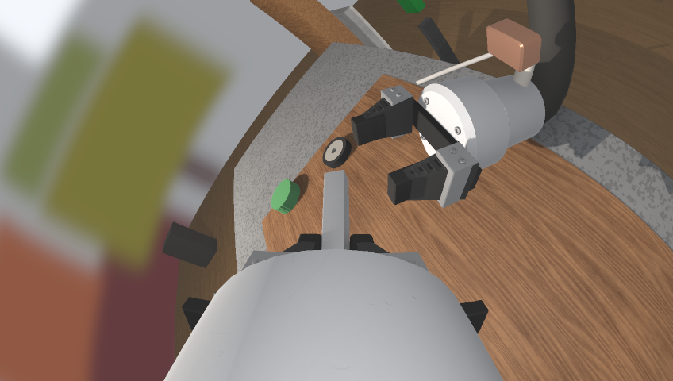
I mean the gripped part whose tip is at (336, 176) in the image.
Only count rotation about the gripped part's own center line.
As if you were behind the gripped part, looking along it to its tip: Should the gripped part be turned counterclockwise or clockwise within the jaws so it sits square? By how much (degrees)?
Clockwise, 17 deg

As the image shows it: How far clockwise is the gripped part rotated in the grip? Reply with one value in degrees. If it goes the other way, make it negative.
-17
